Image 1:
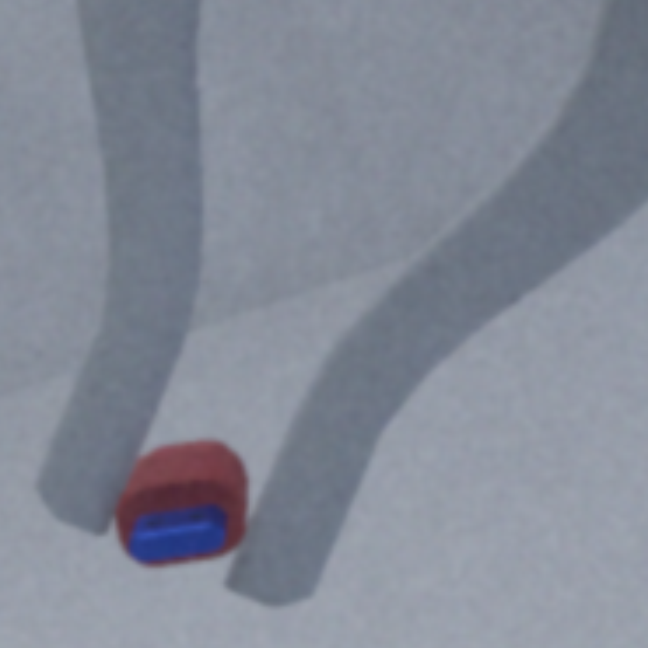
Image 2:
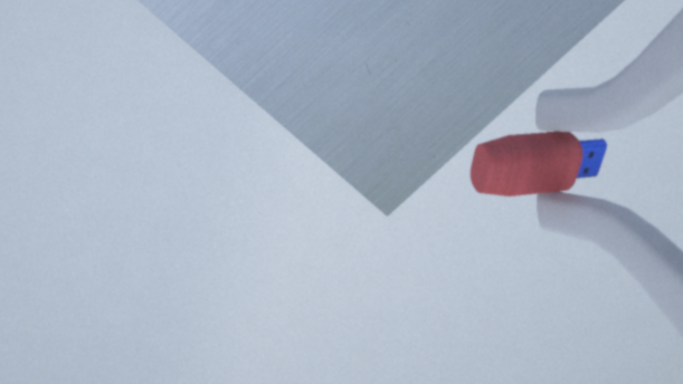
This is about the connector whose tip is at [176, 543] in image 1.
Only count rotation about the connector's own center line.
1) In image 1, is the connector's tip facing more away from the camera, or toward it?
Toward

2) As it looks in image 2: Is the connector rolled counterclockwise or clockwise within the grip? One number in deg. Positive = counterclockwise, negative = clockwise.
-31.4
